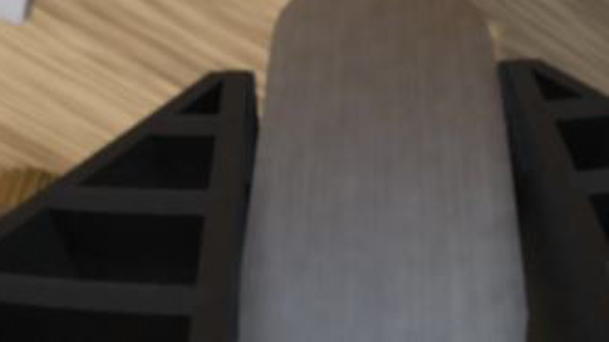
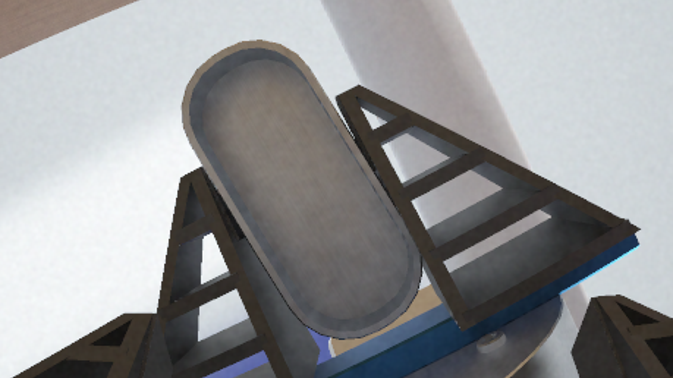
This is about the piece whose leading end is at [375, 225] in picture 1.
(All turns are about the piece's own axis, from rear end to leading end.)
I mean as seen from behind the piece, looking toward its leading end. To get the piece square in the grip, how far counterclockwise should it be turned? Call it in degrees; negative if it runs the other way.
4
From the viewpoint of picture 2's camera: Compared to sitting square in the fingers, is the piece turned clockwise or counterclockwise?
Counterclockwise
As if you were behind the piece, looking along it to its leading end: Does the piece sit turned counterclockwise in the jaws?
No
